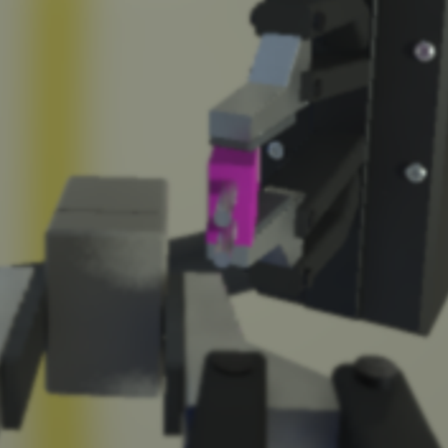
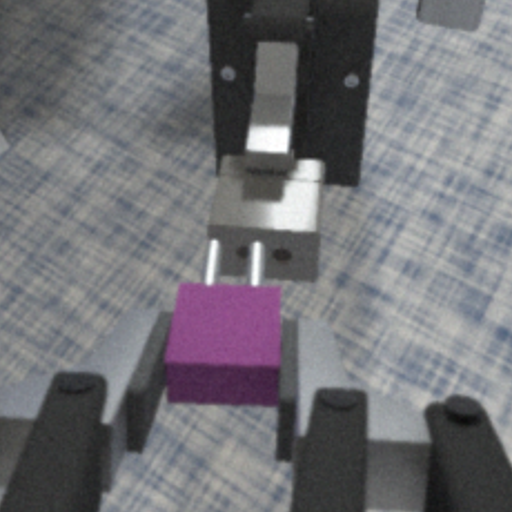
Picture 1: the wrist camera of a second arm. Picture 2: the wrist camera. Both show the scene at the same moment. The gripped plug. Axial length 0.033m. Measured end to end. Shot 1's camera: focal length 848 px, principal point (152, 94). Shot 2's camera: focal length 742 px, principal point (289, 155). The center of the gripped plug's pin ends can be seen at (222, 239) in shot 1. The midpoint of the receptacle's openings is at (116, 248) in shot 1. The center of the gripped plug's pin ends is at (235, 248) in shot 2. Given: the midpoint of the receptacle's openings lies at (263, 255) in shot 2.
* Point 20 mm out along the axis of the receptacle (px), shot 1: (124, 206)
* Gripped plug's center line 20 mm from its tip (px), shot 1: (231, 195)
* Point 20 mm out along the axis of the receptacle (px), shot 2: (253, 330)
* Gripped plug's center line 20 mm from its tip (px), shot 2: (228, 324)
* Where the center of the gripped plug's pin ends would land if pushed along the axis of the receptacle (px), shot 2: (244, 194)
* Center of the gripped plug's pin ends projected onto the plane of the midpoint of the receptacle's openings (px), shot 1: (226, 273)

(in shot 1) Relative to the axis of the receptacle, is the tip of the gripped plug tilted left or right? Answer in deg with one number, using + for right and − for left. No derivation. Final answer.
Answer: -8

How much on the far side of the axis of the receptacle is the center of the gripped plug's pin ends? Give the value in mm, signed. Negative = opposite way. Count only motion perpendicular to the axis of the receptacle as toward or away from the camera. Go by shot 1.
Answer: +4

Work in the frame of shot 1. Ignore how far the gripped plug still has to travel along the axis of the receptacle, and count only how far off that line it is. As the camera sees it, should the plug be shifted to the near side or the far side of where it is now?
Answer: the near side

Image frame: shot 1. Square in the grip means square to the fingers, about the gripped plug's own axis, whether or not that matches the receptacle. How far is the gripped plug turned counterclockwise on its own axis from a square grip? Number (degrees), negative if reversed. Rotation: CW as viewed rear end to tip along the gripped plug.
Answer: 0

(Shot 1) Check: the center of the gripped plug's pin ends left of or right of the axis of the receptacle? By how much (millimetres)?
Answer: Right, 18 mm

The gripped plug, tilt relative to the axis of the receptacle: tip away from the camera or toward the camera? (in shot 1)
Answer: Away

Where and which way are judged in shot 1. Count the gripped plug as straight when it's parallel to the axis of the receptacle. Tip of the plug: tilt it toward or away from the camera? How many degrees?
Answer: Toward, 4°
